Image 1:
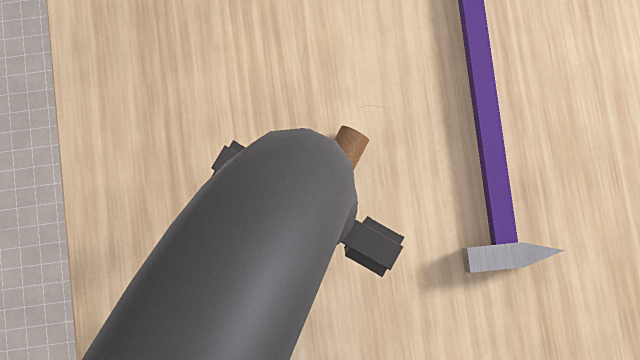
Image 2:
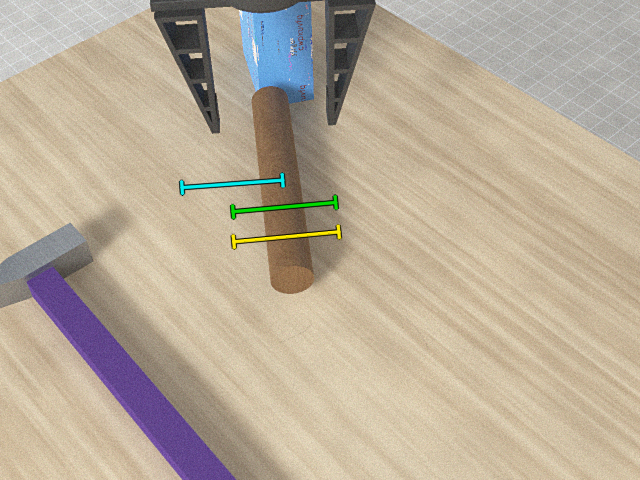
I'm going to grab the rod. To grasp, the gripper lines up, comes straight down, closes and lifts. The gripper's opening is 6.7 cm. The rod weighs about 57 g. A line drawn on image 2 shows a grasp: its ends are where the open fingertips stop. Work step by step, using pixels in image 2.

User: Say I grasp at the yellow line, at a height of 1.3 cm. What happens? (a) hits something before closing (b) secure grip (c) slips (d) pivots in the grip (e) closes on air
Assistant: Open fingertips: (233, 241) and (338, 231)
Way in: clear.
The fingers overlap it by 1.4 cm from their tips.
Width at the pads: 2.6 cm
Once gripped, the pads press on it head-on.
Weight: about 57 g
Center of mass: (280, 182), 4.8 cm horizontally from the middle of where it's gripped
The pads can hold that.
Answer: b
